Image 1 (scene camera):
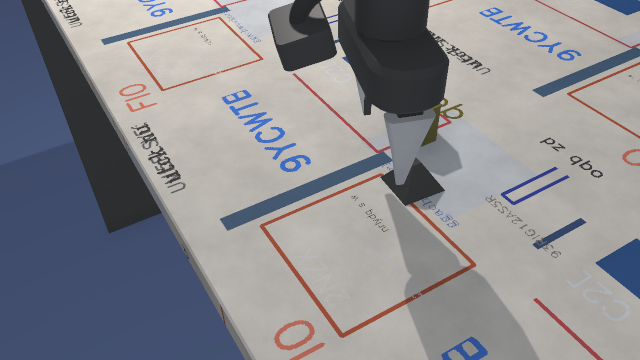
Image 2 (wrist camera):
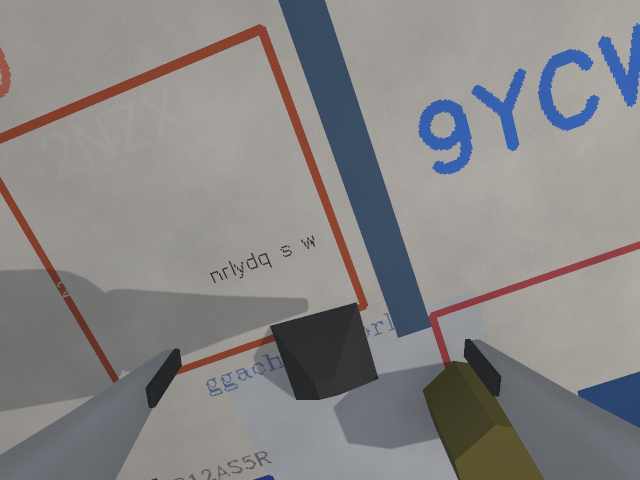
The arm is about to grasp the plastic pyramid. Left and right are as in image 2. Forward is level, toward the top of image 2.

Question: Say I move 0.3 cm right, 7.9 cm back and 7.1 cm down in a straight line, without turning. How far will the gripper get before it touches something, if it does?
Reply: About 6.0 cm
